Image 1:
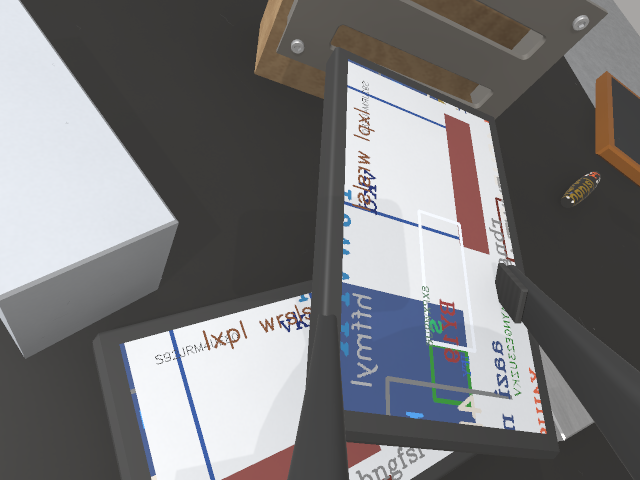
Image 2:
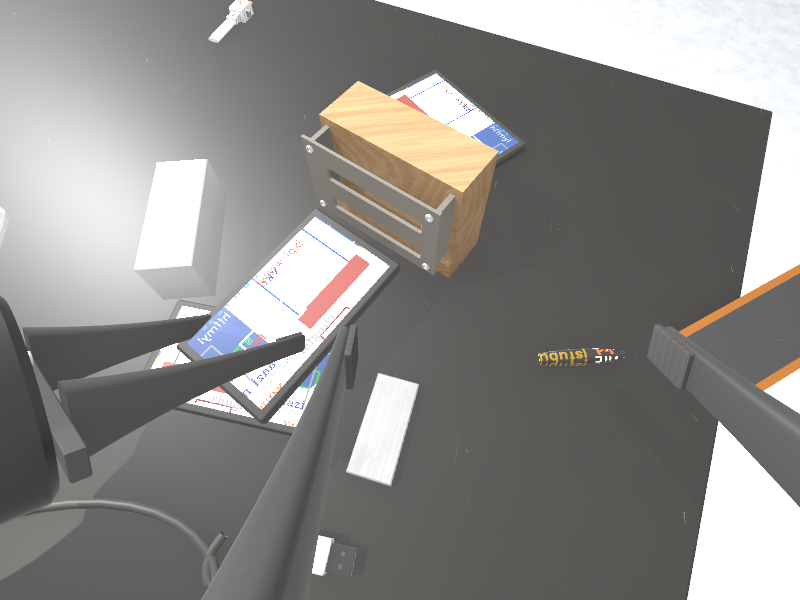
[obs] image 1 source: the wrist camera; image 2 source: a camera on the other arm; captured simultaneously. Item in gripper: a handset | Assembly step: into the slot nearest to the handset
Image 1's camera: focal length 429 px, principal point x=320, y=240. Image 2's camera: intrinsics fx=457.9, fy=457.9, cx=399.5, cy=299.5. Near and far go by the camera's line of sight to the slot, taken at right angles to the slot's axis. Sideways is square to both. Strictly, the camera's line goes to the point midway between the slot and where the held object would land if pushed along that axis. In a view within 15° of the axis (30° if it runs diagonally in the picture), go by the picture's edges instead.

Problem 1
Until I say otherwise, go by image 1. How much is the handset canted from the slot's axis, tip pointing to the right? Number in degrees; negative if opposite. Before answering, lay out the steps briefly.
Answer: Tip at x=414, y=90
50 mm back along its center line: x=424, y=218
If it were straight, that would be at x=435, y=214
The difference has a component of 11.2 px to the left
At about 3.77 px/mm, that's 11.2 / 3.77 = 3.0 mm
Its rear end leans asin(3.0 / 50) = 3° that way, so its tip points to the right
Answer: 3
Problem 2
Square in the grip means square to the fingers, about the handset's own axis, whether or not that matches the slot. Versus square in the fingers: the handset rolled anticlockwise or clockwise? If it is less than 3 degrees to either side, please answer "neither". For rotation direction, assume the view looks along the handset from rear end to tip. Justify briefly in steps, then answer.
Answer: Across its tip, its midline runs from x=334, y=54 to x=484, y=121
Square in the fingers, that would run from x=324, y=87 to x=505, y=93
So it's rolled about 25° clockwise
Answer: clockwise
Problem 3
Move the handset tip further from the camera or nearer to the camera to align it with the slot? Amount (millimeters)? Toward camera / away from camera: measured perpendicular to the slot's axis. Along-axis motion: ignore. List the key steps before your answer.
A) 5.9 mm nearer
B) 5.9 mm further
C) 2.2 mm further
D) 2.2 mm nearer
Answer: Image 1: tip at x=414, y=90, slot at x=415, y=70
Image 2: tip at x=358, y=237, slot at x=375, y=226
Let g be the gap along the axis, d the offset away from image 1's camera, and s the offset to the right in image 1
s ≈ -1.4 mm
In image 1 it looks 5.9 mm out along the axis: 0.63 g + 0.78 d + 0.01 s = 5.9
In image 2 it looks 11.1 mm out along the axis: 0.9 g + 0.15 d - 0.41 s = 11.1
Solving: g = 12.1 mm, d = -2.2 mm
Answer: C
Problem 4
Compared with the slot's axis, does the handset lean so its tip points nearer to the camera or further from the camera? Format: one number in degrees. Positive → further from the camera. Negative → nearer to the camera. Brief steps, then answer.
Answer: If it were straight, the handset would be seen about 41° from end-on
It's seen about 43° from end-on
Its rear end leans 43 - 41 = 2° further from the camera, so its tip points nearer to the camera
Answer: -2
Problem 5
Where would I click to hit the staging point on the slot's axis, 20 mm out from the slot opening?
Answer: x=422, y=110
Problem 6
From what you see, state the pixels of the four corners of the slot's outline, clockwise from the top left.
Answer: x=340, y=24, x=494, y=91, x=477, y=108, x=328, y=47
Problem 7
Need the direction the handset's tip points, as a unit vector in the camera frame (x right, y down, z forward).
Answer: [0.05, -0.88, 0.48]
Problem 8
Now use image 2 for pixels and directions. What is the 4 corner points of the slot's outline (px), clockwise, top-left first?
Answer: x=332, y=196, x=419, y=249, x=419, y=258, x=334, y=206
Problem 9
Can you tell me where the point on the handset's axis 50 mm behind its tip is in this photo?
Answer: x=298, y=301
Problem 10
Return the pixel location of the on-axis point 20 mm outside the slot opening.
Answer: x=353, y=250
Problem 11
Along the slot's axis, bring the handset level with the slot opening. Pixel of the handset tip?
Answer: x=371, y=223
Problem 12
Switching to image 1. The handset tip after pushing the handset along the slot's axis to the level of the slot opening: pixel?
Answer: x=410, y=66
